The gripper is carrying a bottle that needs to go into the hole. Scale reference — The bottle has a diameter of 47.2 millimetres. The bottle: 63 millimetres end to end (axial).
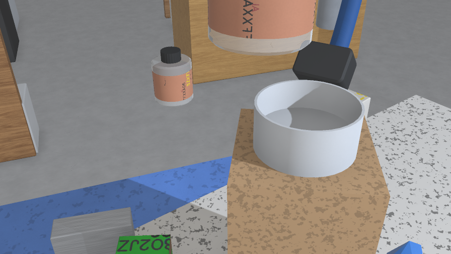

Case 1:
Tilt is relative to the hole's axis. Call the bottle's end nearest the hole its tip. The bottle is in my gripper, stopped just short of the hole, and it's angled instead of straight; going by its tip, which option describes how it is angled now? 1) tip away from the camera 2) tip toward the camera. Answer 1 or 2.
2

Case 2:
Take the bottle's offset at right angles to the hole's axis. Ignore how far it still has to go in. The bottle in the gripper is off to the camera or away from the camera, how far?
Away from the camera, 4 mm.

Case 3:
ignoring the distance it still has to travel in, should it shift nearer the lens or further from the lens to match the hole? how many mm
nearer the lens, 4 mm

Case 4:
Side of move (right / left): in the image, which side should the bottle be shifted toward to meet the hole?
Right
